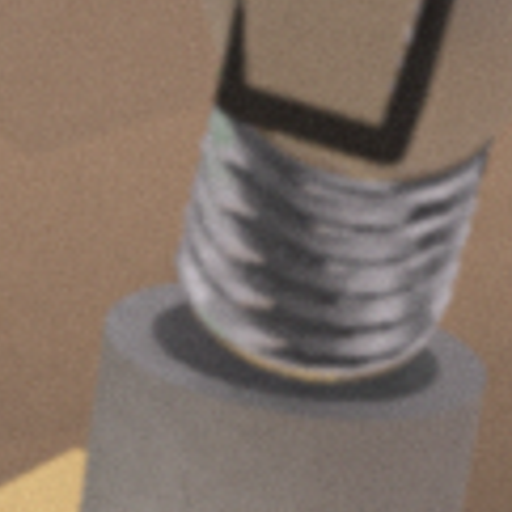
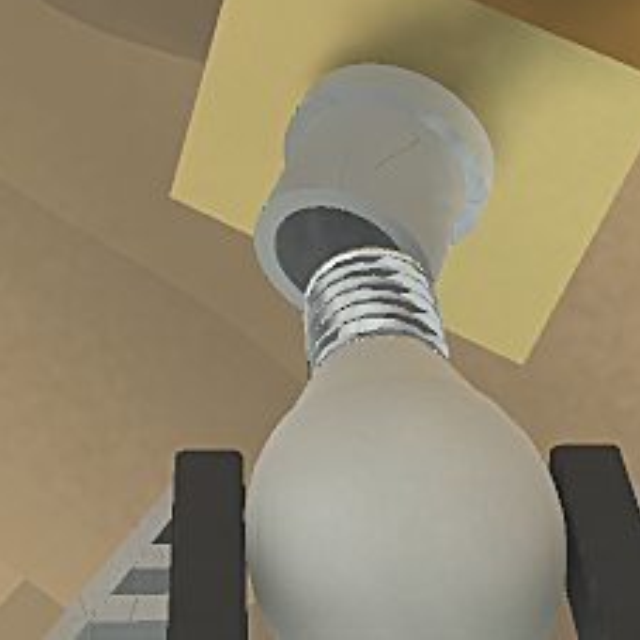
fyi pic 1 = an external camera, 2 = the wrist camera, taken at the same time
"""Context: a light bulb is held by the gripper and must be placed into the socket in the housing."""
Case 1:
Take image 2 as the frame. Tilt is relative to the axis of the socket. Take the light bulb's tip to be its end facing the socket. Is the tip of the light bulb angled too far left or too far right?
Too far left
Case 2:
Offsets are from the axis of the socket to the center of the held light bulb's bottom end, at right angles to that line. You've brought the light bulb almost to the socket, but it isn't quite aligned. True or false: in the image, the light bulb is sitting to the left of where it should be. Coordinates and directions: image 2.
False
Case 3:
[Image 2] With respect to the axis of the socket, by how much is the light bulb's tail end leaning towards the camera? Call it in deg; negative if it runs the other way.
14
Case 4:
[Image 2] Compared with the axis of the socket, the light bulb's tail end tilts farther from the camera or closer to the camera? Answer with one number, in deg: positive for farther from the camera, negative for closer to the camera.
-14
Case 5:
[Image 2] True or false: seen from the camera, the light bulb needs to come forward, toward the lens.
False
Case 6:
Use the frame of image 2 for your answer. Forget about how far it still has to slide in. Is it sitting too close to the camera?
Yes
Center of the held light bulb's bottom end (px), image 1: x=308, y=290
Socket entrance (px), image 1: x=295, y=347
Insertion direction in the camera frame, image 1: [-0.12, 0.85, 0.51]
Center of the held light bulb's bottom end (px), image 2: x=369, y=298
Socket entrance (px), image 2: x=340, y=262
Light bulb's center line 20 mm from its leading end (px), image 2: x=389, y=442
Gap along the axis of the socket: 4.7 mm
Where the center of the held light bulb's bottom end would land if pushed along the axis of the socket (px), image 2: x=382, y=267
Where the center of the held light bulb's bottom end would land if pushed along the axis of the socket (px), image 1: x=293, y=378
